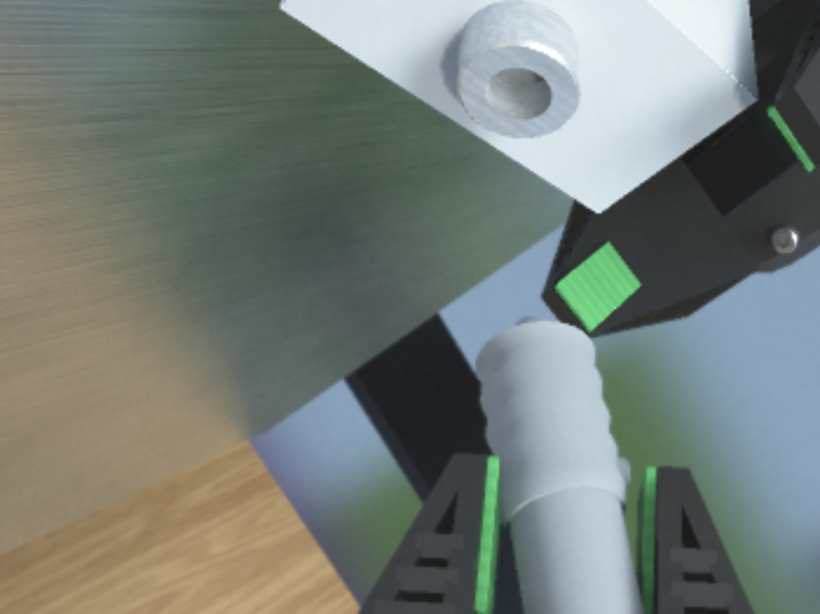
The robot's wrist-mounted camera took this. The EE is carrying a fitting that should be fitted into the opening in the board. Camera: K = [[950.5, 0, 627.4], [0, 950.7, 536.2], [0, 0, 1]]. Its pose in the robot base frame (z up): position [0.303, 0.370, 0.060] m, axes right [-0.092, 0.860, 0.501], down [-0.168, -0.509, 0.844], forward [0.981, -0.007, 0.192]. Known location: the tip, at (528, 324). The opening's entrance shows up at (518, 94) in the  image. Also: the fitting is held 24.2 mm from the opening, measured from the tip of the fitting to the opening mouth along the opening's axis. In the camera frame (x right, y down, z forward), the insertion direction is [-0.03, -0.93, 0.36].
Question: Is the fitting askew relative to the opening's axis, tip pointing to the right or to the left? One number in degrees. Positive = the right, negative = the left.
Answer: -9
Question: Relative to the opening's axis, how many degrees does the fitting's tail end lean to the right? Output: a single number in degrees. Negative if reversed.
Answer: +9
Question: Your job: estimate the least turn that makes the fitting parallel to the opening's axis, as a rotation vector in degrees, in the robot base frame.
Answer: [8, 3, 7]
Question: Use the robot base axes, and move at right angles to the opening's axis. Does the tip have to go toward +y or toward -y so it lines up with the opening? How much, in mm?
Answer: +y, 1.1 mm
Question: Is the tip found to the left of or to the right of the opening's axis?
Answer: Right
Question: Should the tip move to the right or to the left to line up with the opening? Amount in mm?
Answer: Left, 1.5 mm
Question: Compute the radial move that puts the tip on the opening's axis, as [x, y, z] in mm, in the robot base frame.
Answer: [-6.9, 1.1, -4.2]
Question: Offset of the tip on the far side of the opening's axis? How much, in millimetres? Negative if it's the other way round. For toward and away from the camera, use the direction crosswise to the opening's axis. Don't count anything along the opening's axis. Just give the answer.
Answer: +8.0
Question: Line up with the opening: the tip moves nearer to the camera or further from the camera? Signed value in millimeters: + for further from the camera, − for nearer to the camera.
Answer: -8.0
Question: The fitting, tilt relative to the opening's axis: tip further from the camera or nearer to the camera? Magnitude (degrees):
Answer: Further, 7°
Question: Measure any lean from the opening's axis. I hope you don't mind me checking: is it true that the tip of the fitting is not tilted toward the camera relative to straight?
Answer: Yes
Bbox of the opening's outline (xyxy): [485, 67, 551, 120]
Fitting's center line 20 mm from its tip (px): (558, 481)
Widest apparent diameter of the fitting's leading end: 25 px
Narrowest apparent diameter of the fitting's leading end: 17 px
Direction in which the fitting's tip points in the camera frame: [-0.20, -0.88, 0.44]
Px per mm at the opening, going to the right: 9.2
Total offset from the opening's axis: 8.2 mm
